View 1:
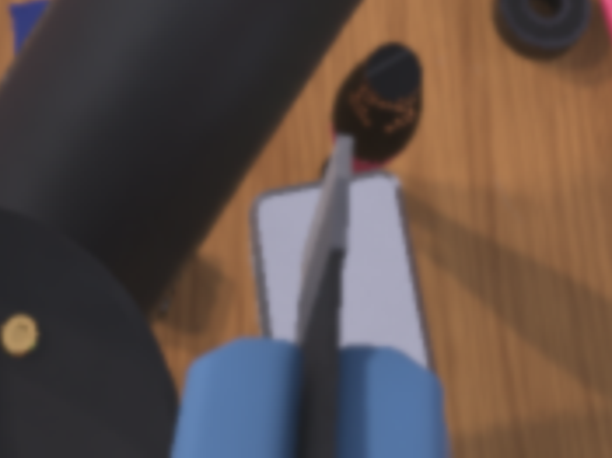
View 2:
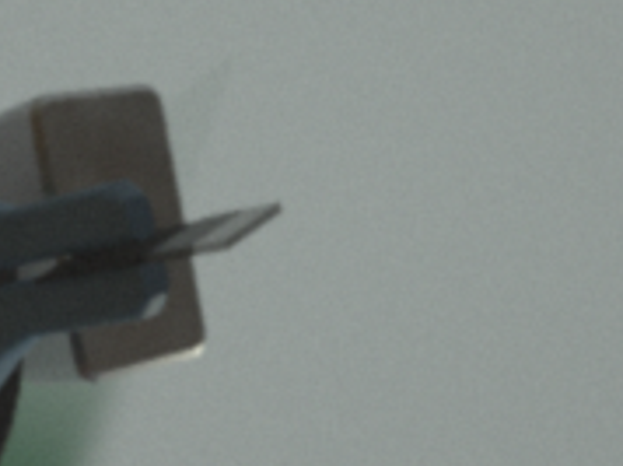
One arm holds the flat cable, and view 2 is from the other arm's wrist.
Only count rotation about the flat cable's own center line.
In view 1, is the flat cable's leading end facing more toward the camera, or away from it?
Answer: away
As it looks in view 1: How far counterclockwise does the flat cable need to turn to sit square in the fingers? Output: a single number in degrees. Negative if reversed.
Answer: +11
